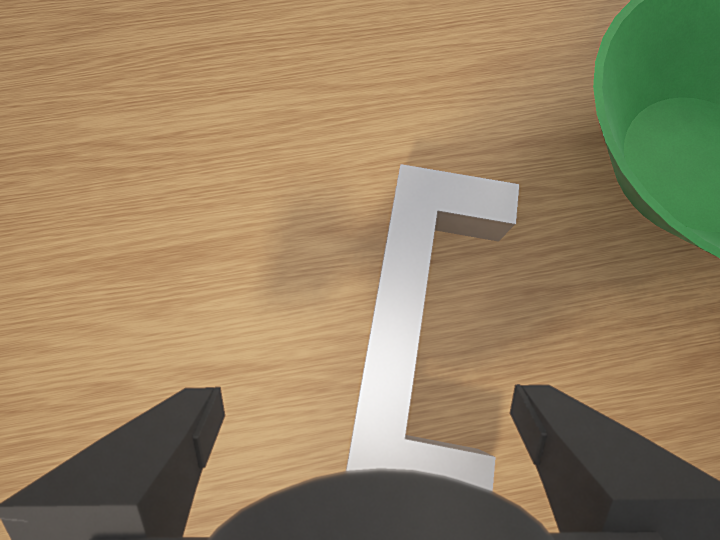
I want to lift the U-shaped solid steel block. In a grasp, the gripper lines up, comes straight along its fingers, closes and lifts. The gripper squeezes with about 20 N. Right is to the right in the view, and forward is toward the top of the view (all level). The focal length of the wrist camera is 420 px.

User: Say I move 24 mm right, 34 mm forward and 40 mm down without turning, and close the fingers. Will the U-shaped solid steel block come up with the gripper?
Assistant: Yes

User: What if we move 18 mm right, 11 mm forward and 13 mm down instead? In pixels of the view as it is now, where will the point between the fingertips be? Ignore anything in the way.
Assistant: [420, 365]

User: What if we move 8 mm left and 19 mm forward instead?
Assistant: [341, 335]
